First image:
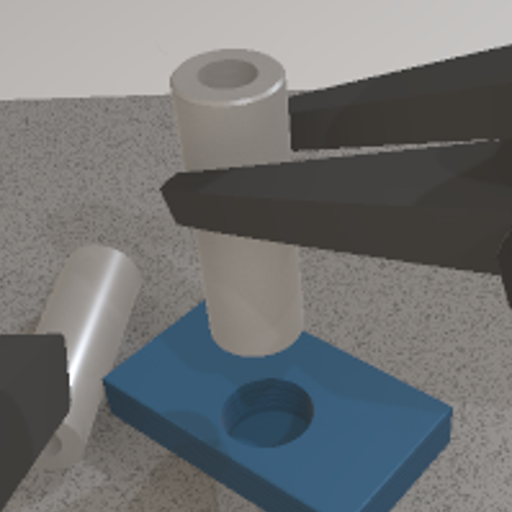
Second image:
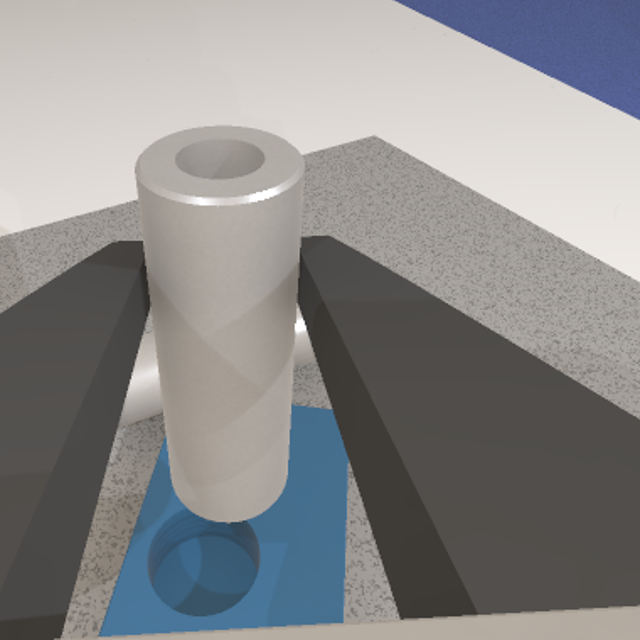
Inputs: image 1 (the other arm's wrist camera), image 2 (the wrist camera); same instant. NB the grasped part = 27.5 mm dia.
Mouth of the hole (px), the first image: (267, 412)
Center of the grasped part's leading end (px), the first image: (257, 324)
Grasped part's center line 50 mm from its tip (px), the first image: (240, 182)
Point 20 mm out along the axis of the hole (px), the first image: (262, 366)
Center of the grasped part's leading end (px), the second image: (229, 467)
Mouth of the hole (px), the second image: (204, 555)
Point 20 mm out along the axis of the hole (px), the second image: (200, 510)
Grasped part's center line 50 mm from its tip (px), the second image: (224, 304)
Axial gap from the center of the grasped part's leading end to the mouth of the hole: 29.3 mm
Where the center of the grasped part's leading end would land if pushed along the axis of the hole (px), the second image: (231, 536)
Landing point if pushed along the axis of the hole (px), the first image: (265, 392)
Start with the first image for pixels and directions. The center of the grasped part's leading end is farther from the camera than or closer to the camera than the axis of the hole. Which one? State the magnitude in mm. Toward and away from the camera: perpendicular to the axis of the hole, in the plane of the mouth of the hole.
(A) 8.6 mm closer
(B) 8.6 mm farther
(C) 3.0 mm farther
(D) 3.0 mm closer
B
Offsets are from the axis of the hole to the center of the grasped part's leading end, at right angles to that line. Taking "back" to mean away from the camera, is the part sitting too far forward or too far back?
too far back
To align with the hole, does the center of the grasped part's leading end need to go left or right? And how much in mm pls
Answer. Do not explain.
0.0 mm
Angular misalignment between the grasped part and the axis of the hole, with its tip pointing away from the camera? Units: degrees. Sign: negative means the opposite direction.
0
